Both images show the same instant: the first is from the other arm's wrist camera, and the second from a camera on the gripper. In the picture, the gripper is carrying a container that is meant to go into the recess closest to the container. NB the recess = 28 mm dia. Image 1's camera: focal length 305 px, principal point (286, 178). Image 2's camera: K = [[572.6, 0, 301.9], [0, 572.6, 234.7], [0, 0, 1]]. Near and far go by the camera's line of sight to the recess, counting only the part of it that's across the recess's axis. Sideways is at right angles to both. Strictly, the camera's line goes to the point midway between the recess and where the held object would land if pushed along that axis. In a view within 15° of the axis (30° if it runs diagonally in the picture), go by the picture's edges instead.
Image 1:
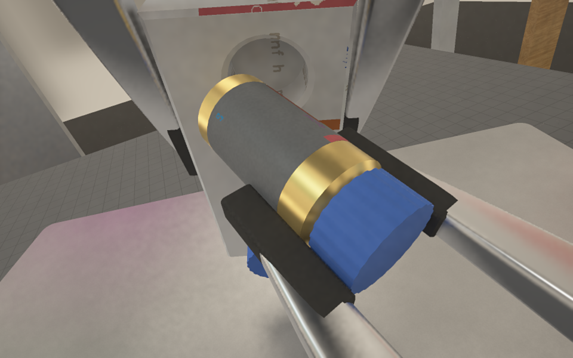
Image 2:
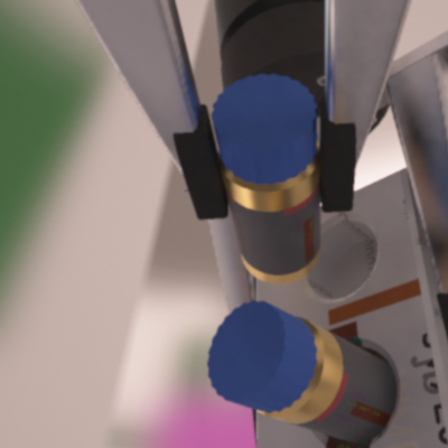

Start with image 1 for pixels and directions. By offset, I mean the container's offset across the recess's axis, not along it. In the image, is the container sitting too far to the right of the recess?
No
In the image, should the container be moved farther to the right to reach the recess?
Yes
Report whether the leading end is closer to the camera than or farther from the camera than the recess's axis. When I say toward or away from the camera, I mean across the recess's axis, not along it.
Farther
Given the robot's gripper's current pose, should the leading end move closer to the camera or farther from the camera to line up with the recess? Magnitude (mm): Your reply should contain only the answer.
2.4 mm closer
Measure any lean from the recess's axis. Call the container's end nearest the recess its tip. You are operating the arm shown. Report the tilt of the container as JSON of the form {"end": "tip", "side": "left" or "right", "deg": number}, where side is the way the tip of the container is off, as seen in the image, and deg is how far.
{"end": "tip", "side": "left", "deg": 34.2}
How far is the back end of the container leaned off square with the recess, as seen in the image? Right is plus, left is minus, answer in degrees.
34.2°
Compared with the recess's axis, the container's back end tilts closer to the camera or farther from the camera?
Closer
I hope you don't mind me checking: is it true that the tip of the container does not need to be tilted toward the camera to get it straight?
No
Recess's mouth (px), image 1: (268, 82)
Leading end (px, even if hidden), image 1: (232, 111)
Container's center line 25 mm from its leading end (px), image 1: (281, 153)
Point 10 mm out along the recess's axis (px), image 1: (268, 98)
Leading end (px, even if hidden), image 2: (281, 251)
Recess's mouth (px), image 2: (337, 256)
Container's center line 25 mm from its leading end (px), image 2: (275, 205)
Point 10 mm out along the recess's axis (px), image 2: (319, 244)
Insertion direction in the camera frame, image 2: [0.59, 0.41, 0.69]
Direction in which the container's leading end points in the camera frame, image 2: [0.03, 0.54, 0.84]
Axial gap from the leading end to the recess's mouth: 15.1 mm
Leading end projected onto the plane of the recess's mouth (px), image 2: (309, 269)
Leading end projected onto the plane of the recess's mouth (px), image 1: (235, 85)
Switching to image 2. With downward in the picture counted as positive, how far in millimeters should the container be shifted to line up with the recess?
-8.7 mm
